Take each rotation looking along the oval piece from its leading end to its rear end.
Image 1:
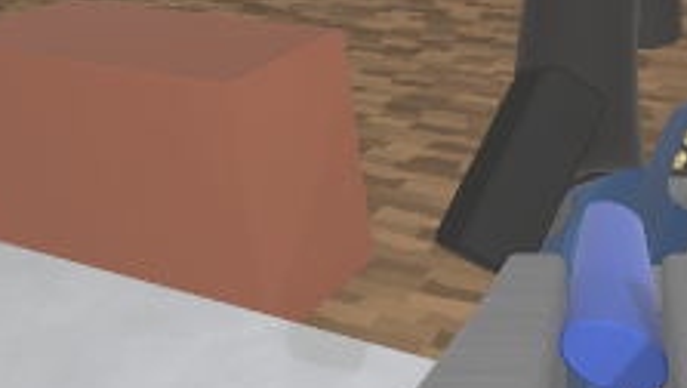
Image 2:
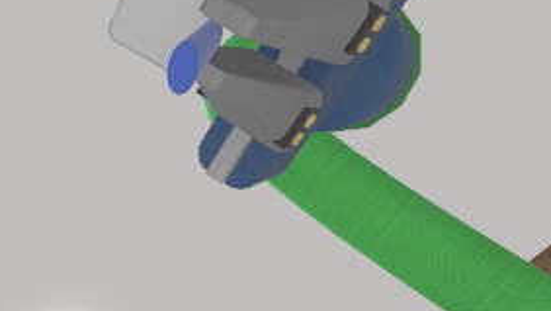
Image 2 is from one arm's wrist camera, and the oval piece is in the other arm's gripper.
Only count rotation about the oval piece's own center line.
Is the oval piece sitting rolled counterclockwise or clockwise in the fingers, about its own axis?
counterclockwise
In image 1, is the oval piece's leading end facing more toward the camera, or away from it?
away
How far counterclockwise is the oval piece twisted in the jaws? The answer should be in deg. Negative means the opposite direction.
20
